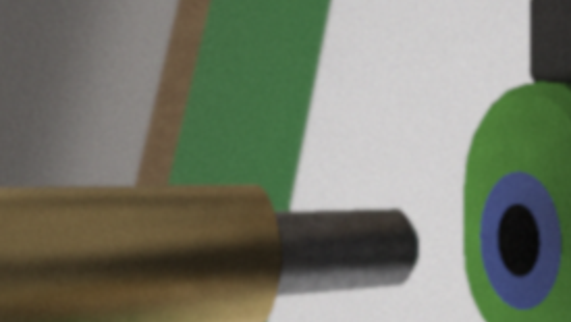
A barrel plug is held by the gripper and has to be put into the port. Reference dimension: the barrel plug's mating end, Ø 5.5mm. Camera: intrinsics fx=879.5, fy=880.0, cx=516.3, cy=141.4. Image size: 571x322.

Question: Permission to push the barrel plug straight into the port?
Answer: Yes. It's lined up and straight, so guide it straight in.
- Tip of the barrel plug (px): (406, 246)
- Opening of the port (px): (518, 240)
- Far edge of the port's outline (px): (497, 241)
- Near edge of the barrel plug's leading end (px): (419, 245)
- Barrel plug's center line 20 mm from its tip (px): (101, 263)
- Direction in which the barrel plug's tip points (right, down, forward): [0.81, 0.02, 0.59]
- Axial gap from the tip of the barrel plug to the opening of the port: 0.99 cm
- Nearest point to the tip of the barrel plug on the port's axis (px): (406, 246)
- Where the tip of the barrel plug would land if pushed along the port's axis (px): (518, 240)
